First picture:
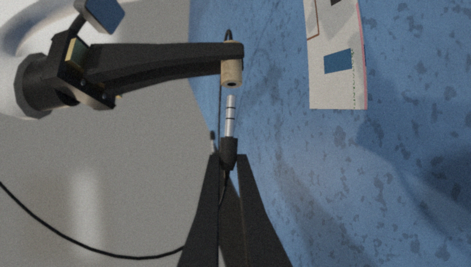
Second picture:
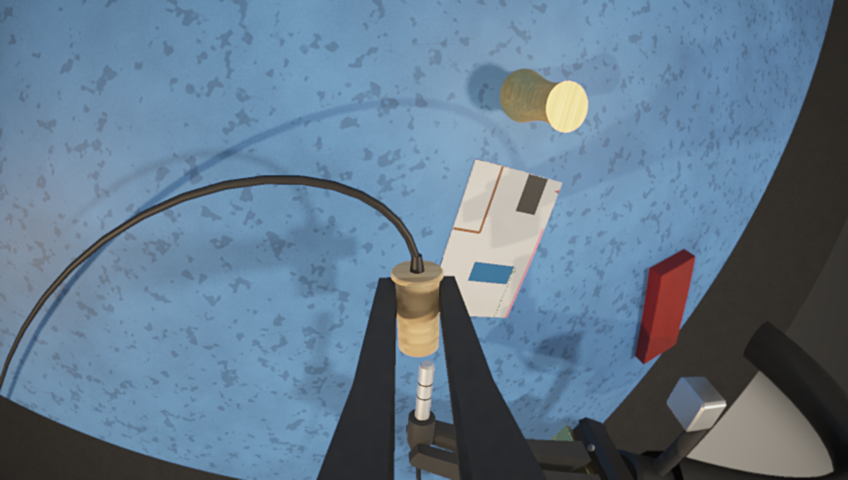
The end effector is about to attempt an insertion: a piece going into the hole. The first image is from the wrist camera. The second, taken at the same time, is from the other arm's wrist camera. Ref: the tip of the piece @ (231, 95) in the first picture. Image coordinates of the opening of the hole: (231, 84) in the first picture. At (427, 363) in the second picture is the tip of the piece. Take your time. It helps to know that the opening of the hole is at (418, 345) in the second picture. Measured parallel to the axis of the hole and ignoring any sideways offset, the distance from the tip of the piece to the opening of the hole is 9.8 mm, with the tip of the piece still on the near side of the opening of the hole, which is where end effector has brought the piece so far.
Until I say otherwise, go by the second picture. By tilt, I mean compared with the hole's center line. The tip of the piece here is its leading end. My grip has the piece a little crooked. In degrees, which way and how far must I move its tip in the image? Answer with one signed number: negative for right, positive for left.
5°
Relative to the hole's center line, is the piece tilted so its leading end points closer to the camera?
No
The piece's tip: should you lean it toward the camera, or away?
toward
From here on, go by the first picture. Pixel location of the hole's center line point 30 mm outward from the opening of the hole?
(232, 124)
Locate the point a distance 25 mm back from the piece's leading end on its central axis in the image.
(229, 130)
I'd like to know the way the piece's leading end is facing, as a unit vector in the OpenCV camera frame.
[0.06, -0.99, 0.10]
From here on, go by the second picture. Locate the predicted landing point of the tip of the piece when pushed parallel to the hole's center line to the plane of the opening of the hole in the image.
(427, 344)
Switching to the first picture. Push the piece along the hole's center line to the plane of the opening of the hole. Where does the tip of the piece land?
(231, 82)
